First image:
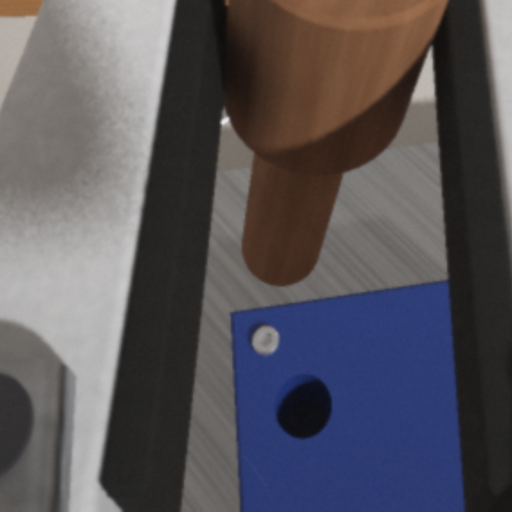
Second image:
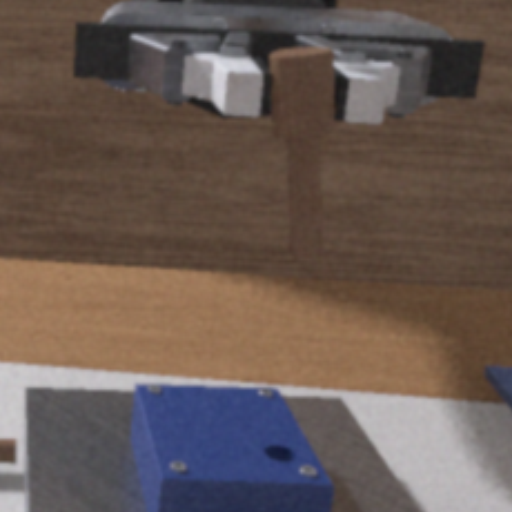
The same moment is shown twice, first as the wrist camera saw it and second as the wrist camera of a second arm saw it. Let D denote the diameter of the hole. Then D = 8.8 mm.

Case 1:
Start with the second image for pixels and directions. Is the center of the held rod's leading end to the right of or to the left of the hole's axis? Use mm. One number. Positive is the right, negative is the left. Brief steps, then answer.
Tip at (306, 253), hole at (279, 453)
Gap along the axis ≈ 60.4 mm
Pushed straight in, it lands at (281, 455)
Its miss has a component of 1.6 px to the right
Scale that way ≈ 3.74 px/mm
Offset = 1.6 / 3.74 = 0.4 mm
So: 0.4
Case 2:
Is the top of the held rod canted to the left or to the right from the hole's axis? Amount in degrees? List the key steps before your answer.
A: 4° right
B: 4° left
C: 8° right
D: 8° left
Tip at (306, 253)
50 mm back along its center line: (301, 64)
If it were straight, that would be at (330, 64)
The difference has a component of 28.3 px to the left
At about 4.19 px/mm, that's 28.3 / 4.19 = 6.8 mm
Its top leans asin(6.8 / 50) = 8° that way, so its tip points to the right
So: D
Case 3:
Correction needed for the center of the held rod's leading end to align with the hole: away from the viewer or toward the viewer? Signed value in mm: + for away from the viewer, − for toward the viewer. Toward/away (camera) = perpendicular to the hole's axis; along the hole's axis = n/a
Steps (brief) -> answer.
The second image: tip at (306, 253), hole at (279, 453)
The first image: tip at (281, 245), hole at (303, 405)
Let g be the gap along the axis, d the offset away from the second image's camera, and s the offset to the right in the second image
s ≈ 0.4 mm
In the second image it looks 52.2 mm out along the axis: 0.87 g + 0.49 d = 52.2
In the first image it looks 15.0 mm out along the axis: 0.23 g - 0.91 d + 0.35 s = 15.0
Solving: g = 60.6 mm, d = -1.0 mm
So: 1.0
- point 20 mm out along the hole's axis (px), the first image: (298, 367)
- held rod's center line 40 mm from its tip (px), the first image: (325, 39)
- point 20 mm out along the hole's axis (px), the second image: (287, 389)
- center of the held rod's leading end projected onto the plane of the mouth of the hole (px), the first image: (302, 397)
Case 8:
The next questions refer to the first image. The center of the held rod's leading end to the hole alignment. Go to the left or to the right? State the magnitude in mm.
right, 0.2 mm
